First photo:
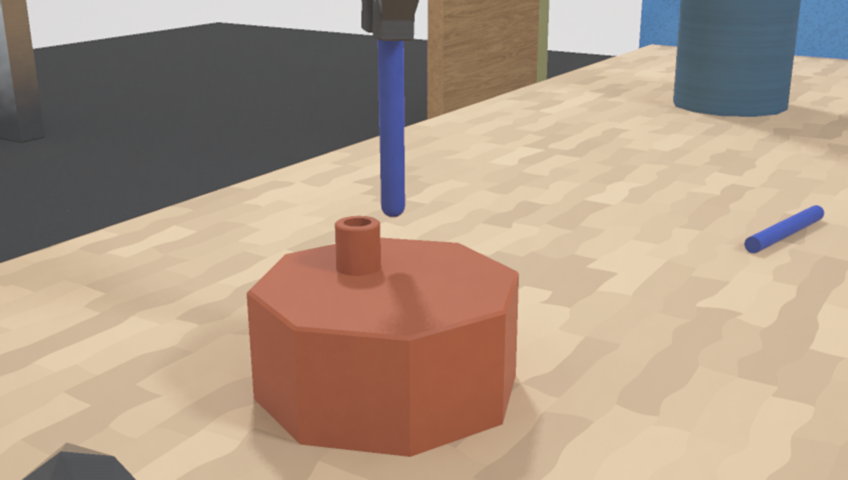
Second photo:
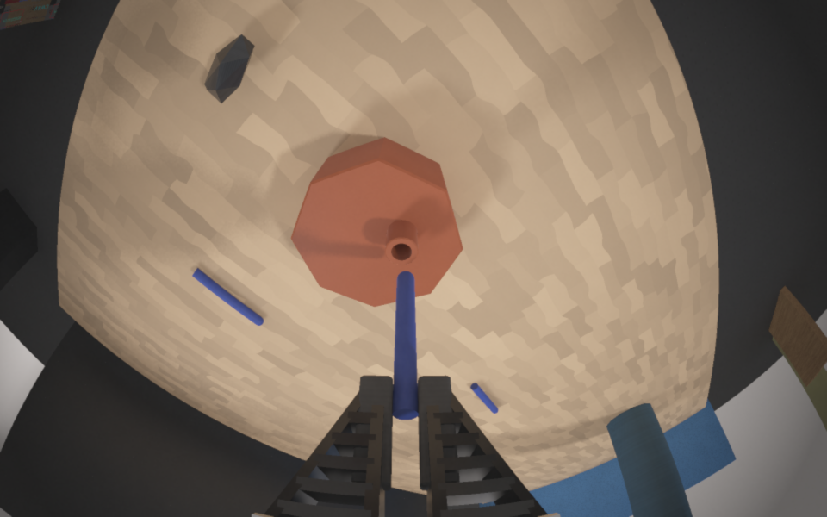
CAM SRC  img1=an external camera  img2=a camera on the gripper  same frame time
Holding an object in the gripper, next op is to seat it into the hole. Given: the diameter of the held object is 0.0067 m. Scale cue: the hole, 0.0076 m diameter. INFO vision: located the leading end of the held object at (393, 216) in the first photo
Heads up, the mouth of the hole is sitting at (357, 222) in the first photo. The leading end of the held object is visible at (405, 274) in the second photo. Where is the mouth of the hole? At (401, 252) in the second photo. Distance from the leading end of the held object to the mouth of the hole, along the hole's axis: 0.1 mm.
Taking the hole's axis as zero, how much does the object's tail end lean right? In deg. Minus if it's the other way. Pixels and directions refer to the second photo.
0

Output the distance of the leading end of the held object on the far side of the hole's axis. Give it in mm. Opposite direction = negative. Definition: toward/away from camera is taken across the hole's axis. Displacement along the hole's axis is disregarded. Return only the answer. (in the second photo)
10.2

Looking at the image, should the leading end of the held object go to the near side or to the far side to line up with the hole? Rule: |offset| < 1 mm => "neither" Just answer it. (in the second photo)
near side

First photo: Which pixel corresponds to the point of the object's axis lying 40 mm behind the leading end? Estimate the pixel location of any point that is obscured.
(391, 69)

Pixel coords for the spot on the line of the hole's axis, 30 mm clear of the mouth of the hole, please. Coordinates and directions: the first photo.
(354, 111)

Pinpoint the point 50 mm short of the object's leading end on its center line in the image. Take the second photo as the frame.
(405, 388)

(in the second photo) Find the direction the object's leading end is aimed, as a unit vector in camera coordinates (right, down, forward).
[-0.02, -0.58, 0.81]

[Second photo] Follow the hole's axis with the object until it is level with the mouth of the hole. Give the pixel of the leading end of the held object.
(405, 274)

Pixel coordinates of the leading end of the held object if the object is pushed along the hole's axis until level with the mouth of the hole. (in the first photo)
(393, 217)

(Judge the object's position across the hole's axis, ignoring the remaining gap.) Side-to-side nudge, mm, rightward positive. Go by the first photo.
-9.7 mm

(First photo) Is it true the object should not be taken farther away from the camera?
Yes
